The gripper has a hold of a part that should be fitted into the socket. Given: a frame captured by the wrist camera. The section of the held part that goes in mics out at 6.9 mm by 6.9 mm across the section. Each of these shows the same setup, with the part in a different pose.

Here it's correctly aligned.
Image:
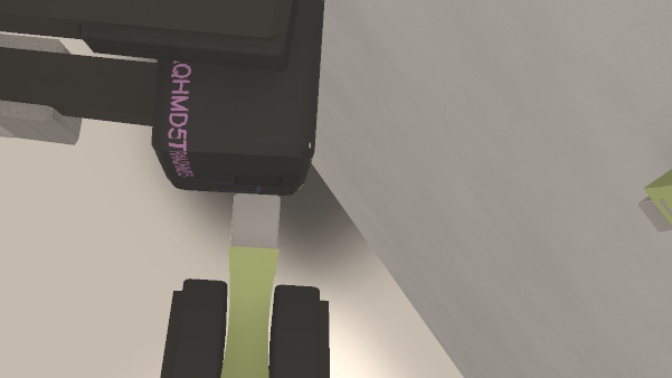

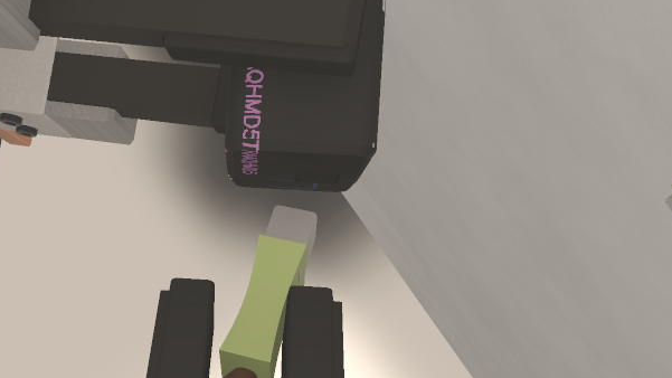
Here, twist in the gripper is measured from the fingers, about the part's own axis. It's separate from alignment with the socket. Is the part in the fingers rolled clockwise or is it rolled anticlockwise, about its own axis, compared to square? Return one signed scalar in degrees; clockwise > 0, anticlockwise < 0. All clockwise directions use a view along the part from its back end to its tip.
-3
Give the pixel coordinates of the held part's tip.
[295, 221]
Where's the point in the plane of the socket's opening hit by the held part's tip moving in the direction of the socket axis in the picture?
[298, 174]

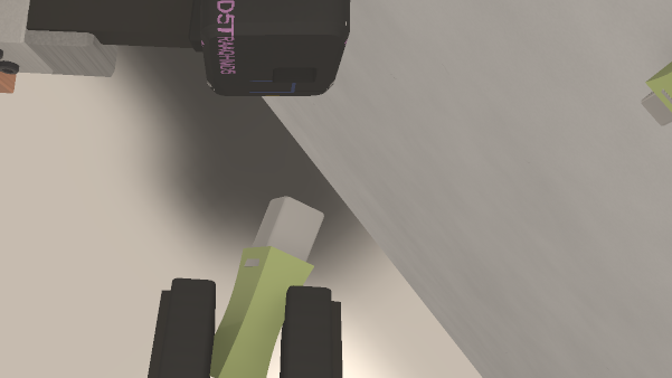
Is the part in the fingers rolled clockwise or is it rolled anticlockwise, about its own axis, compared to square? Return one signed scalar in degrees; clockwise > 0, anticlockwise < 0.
21
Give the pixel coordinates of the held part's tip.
[297, 206]
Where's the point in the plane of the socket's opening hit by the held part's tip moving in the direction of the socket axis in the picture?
[299, 53]

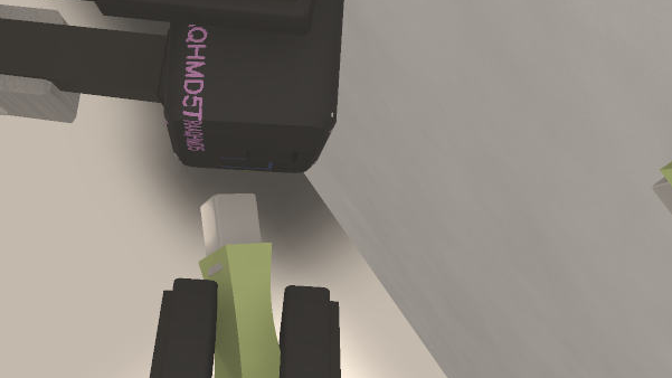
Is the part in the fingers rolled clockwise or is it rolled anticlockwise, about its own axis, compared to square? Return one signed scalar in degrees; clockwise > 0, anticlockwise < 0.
22
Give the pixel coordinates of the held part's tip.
[227, 199]
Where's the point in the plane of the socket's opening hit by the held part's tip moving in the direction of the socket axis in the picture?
[229, 164]

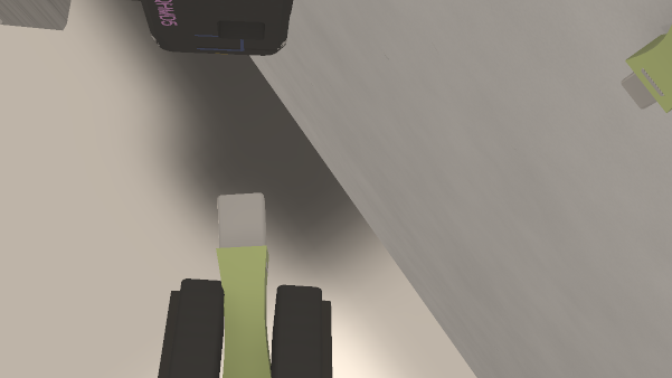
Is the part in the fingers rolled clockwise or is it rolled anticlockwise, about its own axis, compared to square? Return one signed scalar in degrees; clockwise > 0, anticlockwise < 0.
-3
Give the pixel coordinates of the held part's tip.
[241, 198]
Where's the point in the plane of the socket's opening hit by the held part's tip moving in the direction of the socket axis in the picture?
[253, 31]

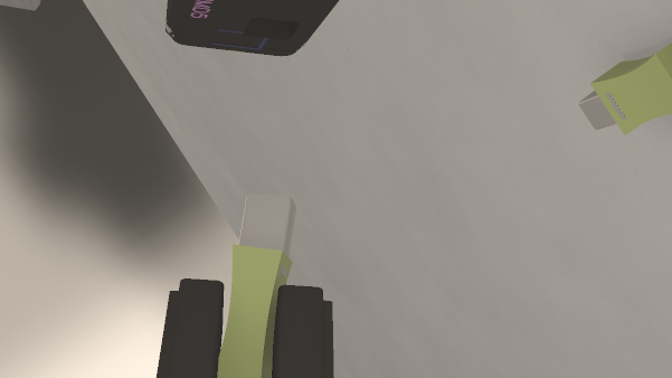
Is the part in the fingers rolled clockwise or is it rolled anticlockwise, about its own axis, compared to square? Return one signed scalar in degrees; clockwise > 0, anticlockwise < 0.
-10
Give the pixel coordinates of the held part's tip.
[272, 199]
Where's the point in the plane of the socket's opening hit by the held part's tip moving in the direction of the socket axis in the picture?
[282, 42]

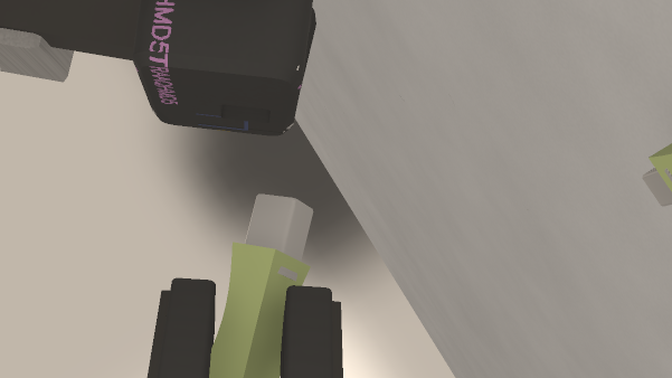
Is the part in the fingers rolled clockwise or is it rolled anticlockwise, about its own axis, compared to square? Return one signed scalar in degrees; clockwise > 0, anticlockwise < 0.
-30
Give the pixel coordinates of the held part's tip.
[285, 201]
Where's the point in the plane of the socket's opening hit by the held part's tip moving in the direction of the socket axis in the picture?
[294, 131]

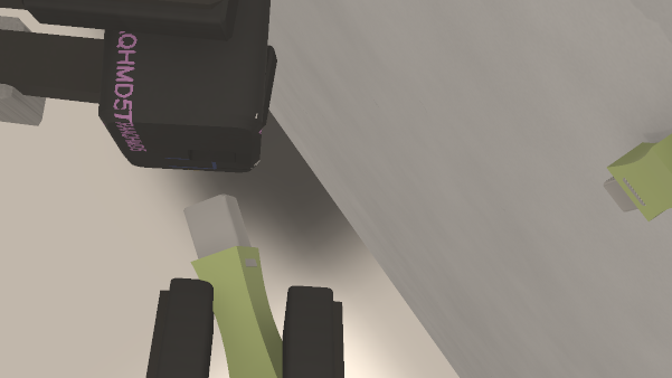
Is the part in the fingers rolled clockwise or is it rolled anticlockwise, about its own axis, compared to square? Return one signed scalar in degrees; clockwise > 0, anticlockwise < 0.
-17
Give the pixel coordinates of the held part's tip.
[209, 202]
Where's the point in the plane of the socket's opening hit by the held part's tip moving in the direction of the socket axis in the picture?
[212, 158]
